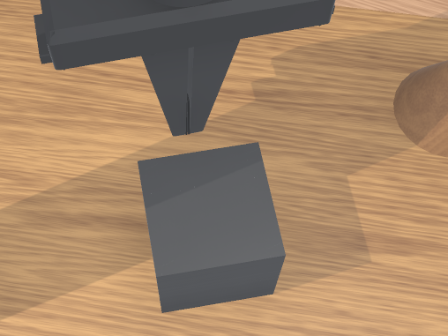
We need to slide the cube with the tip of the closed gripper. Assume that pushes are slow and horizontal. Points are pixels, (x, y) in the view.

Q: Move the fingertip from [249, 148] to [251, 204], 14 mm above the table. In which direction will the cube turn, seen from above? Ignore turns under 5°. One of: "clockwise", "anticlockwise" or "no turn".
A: clockwise
